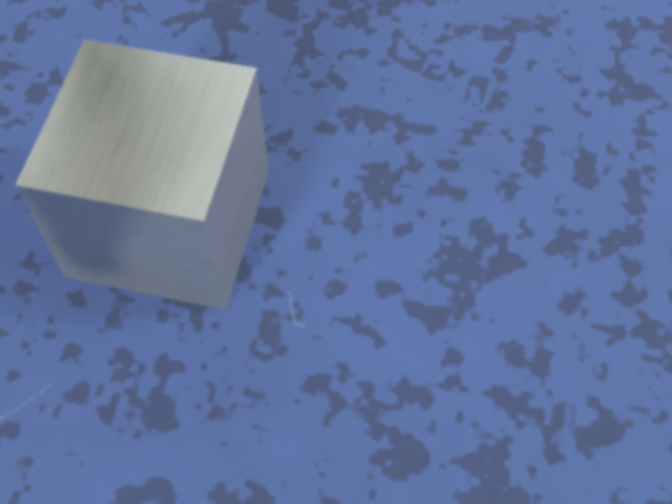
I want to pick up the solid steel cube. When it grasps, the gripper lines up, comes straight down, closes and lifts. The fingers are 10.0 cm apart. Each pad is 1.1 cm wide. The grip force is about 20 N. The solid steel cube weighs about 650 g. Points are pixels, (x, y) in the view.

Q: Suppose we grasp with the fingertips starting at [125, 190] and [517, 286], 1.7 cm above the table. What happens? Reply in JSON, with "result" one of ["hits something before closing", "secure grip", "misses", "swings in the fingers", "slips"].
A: {"result": "hits something before closing"}
